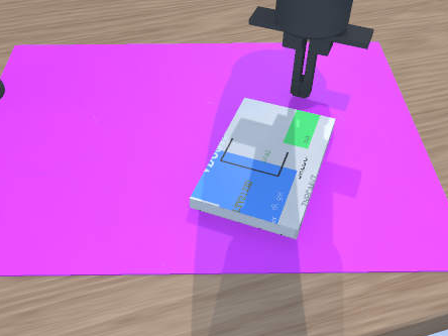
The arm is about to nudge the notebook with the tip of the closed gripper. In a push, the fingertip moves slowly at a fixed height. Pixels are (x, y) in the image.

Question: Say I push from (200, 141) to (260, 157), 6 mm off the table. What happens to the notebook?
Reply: It slides along with almost no turn.
